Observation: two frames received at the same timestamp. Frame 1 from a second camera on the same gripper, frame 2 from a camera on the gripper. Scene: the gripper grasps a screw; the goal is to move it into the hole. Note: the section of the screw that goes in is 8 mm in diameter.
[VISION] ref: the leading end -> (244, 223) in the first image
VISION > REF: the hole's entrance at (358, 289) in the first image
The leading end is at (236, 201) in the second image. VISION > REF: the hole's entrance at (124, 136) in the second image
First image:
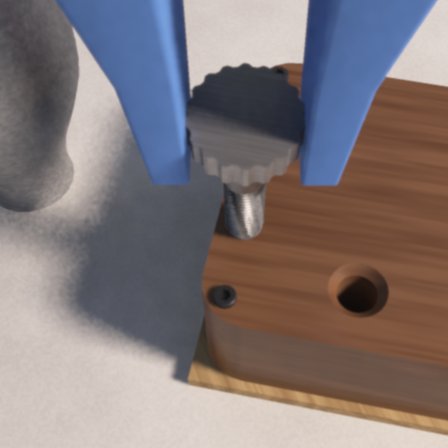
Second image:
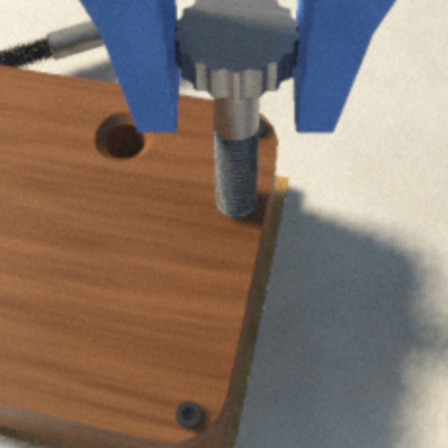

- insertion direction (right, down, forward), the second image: [-0.02, 0.50, 0.87]
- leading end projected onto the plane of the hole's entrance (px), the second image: (236, 203)
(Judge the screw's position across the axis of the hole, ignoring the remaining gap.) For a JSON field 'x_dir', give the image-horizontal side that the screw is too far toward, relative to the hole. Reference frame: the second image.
right
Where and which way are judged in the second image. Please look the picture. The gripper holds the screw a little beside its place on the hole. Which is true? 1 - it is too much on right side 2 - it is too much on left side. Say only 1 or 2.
1
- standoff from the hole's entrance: 1 mm
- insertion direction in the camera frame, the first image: [-0.02, 0.52, 0.85]
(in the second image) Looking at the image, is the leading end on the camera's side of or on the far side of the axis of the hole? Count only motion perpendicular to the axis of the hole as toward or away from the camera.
camera's side
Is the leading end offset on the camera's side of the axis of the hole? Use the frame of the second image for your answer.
yes
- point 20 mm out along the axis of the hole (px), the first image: (373, 239)
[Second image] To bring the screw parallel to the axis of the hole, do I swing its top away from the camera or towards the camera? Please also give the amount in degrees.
8.7 deg towards
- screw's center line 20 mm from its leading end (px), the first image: (244, 181)
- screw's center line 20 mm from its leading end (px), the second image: (236, 132)
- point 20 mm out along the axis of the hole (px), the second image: (111, 77)
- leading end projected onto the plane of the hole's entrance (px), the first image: (244, 224)
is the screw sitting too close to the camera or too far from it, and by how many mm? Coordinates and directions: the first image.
too far from the camera, 12 mm
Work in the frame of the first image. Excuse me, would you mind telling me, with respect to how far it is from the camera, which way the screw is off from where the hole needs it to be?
Too far from the camera
